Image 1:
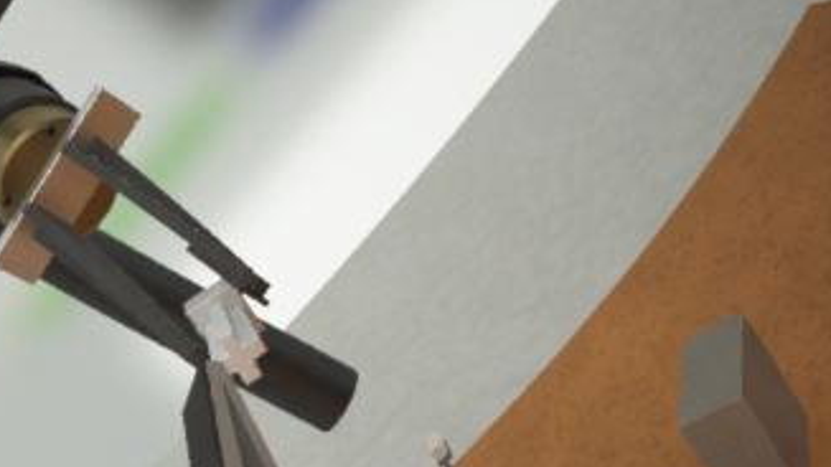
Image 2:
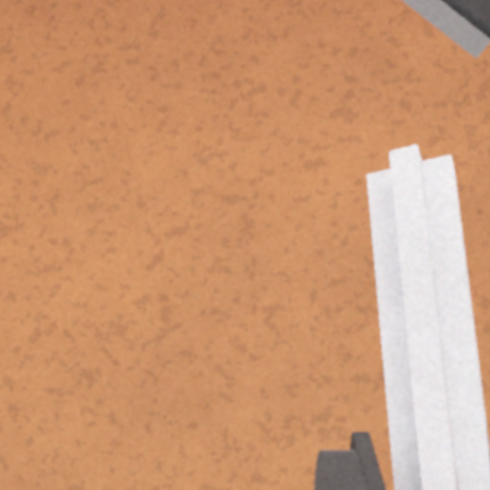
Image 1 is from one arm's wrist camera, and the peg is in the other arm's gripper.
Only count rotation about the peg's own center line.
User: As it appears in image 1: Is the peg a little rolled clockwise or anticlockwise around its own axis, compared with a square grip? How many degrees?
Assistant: Clockwise, 21°
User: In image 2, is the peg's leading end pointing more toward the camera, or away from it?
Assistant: Away
